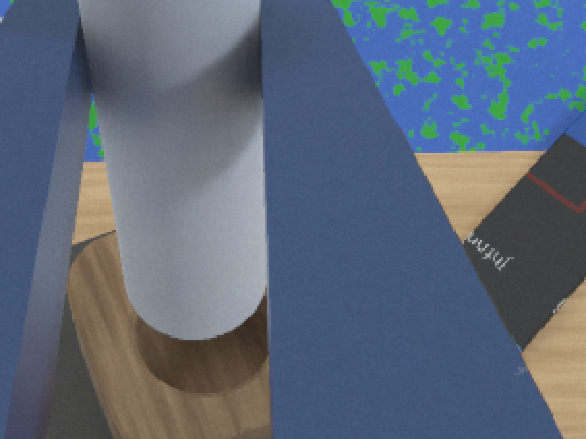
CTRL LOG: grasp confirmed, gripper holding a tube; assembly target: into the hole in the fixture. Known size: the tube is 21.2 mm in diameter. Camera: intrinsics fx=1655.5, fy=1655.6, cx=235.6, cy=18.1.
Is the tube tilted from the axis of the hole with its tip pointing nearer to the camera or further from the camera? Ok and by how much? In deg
3° nearer
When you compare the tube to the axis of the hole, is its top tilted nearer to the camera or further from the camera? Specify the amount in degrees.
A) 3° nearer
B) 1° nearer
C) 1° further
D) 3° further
D
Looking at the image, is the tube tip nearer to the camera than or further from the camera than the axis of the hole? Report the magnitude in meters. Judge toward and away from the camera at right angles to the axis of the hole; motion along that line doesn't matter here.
0.0006 m nearer
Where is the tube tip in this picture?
x=196, y=275
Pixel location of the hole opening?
x=204, y=325
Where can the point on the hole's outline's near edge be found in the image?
x=210, y=392
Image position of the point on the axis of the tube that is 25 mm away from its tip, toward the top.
x=187, y=185
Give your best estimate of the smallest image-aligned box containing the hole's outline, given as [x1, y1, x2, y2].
[134, 261, 274, 392]
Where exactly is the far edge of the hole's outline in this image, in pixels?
x=199, y=262
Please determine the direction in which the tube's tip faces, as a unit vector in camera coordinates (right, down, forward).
[0.03, 0.61, 0.79]
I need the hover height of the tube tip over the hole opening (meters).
0.0196
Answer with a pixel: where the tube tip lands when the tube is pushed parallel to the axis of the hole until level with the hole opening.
x=200, y=329
